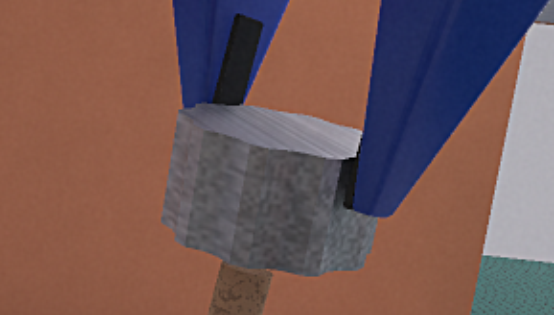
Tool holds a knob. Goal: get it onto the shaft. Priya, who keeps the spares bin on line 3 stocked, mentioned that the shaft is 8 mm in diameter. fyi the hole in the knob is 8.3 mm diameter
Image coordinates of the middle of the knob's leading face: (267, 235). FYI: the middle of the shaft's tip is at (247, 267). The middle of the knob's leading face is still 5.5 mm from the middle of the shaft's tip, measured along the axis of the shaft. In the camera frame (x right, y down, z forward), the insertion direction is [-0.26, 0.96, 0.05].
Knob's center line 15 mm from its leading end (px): (285, 140)
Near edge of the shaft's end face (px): (245, 272)
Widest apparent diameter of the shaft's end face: 53 px
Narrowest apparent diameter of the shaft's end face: 10 px
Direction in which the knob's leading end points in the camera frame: [-0.20, 0.96, 0.22]
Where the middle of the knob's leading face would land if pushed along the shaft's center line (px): (258, 270)

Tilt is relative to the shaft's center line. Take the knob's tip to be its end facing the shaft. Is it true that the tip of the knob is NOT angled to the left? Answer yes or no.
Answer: yes

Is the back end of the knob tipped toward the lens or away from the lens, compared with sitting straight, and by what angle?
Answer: Toward the lens, 9°
